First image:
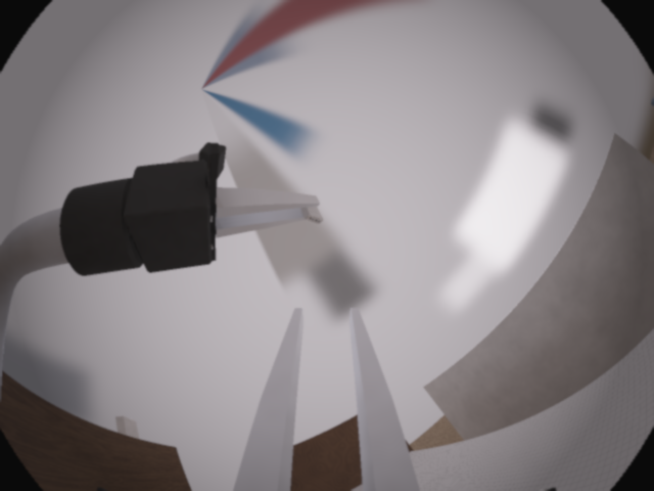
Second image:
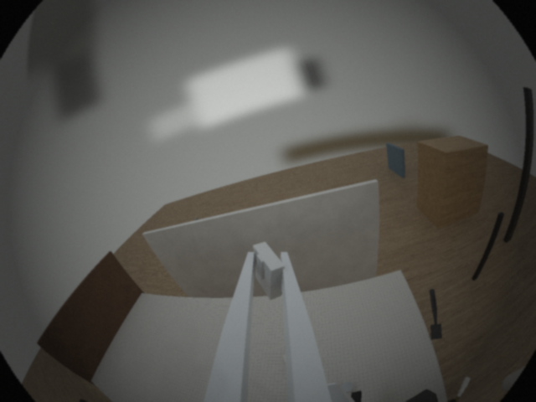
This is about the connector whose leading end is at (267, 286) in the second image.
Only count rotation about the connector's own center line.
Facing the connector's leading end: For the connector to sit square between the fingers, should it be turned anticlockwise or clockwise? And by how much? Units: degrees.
Anticlockwise, 26 degrees
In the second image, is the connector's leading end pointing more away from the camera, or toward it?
Away
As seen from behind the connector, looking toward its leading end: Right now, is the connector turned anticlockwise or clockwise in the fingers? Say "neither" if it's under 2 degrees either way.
Anticlockwise
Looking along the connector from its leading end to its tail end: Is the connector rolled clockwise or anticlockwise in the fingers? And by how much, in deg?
Clockwise, 26 degrees
